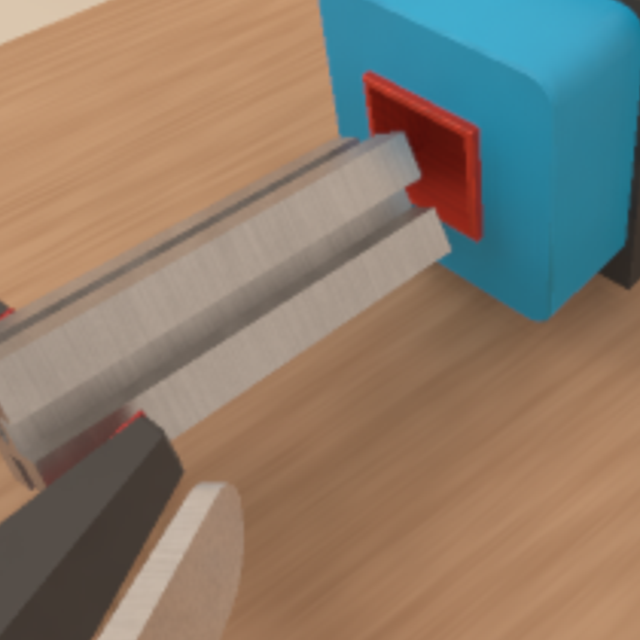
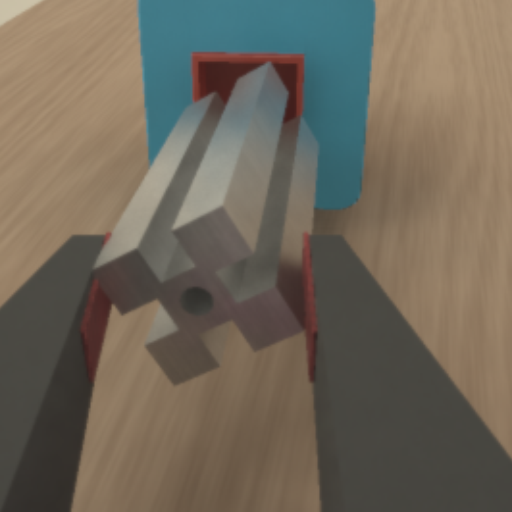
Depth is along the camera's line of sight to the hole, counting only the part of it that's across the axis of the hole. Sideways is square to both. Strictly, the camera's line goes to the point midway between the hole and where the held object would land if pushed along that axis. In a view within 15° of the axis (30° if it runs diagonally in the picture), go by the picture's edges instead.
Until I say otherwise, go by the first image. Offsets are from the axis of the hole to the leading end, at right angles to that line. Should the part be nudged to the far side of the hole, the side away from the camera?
Yes

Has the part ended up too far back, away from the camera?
No

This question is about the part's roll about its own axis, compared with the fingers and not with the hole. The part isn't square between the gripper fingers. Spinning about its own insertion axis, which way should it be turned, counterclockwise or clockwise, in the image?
clockwise

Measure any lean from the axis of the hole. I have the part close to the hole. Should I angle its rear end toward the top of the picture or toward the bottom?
Bottom

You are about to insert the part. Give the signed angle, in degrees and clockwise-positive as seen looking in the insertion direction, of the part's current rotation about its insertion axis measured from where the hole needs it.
-31°

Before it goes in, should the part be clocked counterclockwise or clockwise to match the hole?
clockwise

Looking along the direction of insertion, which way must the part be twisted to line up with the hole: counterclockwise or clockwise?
clockwise

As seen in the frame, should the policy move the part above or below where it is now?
Above
